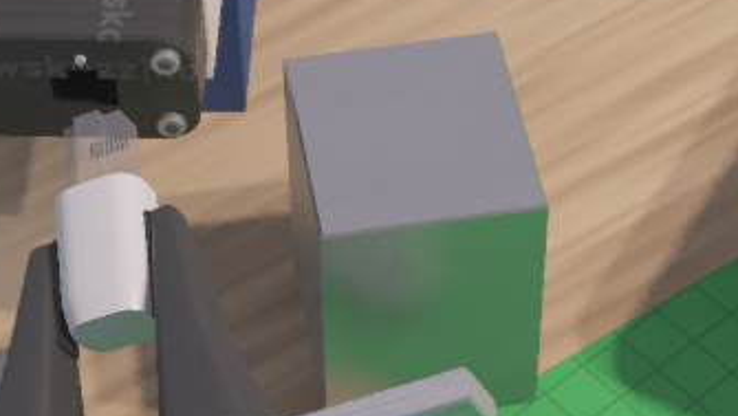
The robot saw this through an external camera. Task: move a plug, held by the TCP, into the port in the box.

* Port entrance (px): (84, 91)
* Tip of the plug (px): (99, 127)
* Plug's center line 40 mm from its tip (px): (115, 320)
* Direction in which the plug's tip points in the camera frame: [-0.12, -0.81, 0.57]

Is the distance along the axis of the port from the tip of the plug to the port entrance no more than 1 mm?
No
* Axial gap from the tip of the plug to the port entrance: 11.9 mm
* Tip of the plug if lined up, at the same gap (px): (77, 139)
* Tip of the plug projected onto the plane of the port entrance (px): (107, 79)

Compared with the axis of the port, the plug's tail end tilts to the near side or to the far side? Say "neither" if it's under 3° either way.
Far side

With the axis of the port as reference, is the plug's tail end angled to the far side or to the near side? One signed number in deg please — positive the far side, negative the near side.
+7

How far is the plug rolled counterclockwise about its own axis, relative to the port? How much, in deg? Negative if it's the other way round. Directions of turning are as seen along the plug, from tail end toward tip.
+22

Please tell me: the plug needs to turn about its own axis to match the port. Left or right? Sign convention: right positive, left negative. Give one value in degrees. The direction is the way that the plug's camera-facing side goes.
+22

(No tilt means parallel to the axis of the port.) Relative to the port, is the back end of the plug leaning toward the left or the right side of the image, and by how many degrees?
Toward the right side, 11 degrees

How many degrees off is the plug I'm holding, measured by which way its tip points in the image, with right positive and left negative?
-11°

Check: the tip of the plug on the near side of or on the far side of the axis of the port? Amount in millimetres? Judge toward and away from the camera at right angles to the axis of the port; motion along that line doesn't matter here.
Near side, 4.3 mm
